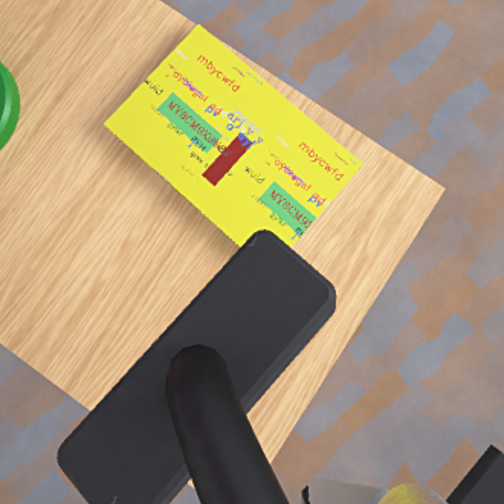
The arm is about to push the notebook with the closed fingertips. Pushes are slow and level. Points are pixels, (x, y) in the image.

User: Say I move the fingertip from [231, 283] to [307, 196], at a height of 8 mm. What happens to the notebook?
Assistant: It slides, and turns counterclockwise by about 30° (seen from above).
